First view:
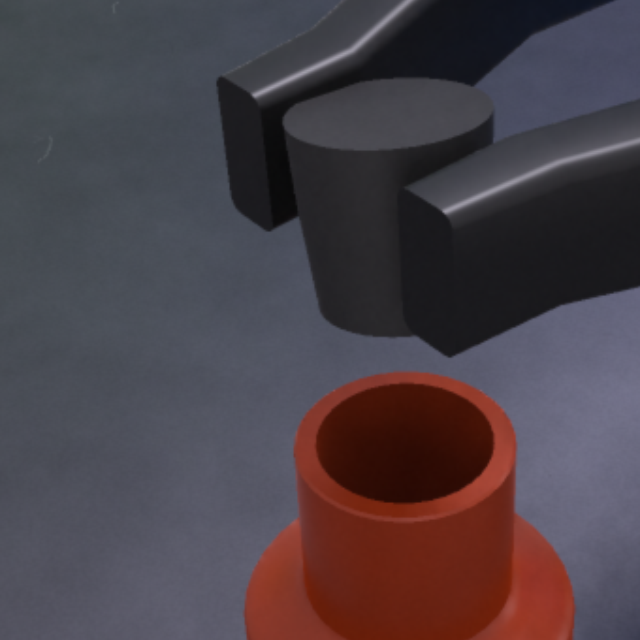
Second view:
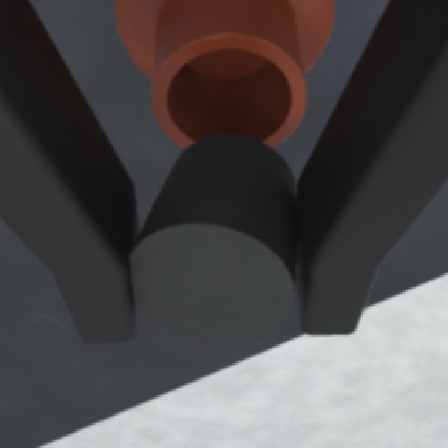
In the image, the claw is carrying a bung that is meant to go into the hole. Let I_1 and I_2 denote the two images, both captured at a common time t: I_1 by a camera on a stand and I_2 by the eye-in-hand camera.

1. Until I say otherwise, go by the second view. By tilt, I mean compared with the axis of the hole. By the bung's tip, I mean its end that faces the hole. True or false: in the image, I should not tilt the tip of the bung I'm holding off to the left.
False

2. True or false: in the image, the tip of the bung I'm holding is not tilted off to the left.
True

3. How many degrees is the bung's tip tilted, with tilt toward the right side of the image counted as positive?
10°

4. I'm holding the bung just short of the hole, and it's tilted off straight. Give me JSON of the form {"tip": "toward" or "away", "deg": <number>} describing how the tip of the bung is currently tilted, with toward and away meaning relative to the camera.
{"tip": "away", "deg": 5}

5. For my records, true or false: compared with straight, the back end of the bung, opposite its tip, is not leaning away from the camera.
True

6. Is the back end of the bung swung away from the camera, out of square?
No
